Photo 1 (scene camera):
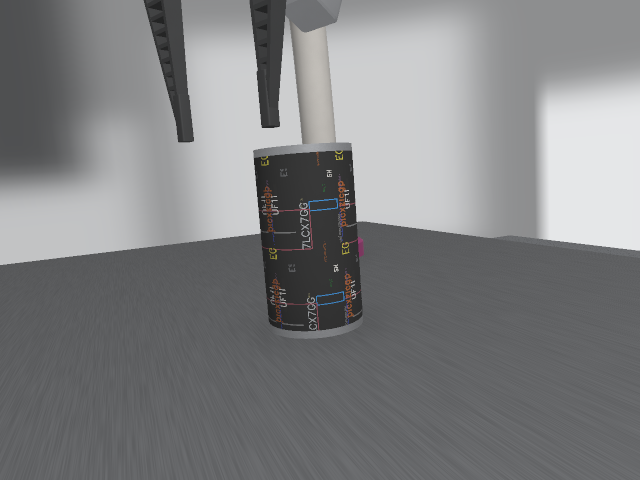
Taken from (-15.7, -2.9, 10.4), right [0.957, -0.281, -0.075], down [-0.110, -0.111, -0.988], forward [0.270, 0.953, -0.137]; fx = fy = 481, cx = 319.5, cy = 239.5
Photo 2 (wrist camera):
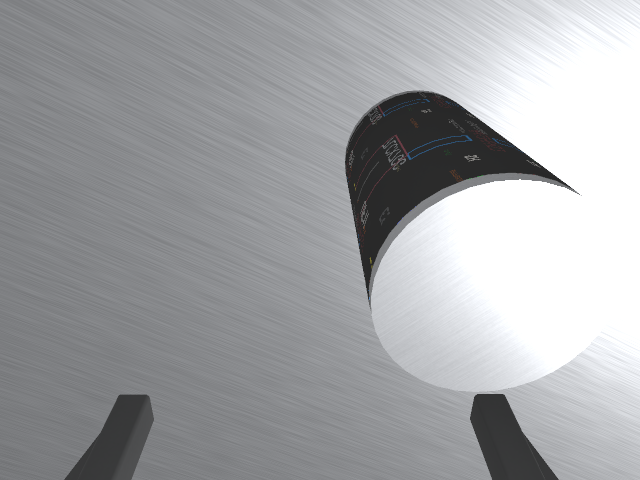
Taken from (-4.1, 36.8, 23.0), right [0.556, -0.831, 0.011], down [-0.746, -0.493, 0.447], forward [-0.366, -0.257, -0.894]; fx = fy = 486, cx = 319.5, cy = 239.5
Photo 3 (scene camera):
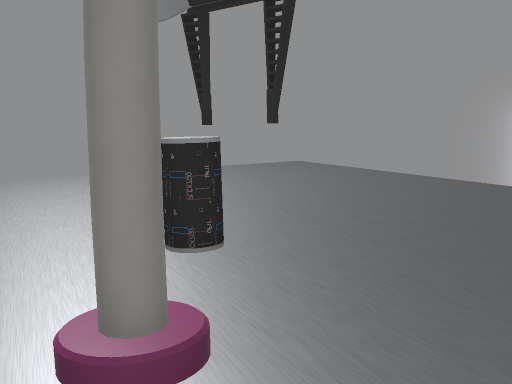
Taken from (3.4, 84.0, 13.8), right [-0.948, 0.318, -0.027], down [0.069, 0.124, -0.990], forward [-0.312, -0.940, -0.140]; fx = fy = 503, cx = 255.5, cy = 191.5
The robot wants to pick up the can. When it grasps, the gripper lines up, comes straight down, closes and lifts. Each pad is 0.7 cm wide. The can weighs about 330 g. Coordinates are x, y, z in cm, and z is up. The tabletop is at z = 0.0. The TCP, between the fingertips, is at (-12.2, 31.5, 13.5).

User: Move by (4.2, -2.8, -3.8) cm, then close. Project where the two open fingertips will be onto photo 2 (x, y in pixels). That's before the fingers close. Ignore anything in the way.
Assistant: (327, 269) and (592, 270)

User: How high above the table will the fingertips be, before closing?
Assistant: 9.7 cm

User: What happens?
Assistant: It's held firmly, and lifts cleanly.

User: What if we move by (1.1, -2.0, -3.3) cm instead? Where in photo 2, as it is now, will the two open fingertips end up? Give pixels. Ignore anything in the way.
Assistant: (253, 334) and (510, 334)

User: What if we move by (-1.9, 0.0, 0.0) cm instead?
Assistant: (122, 450) and (425, 449)

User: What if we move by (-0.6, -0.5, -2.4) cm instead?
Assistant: (180, 368) and (448, 368)

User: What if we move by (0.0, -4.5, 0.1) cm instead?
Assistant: (296, 472) and (589, 471)
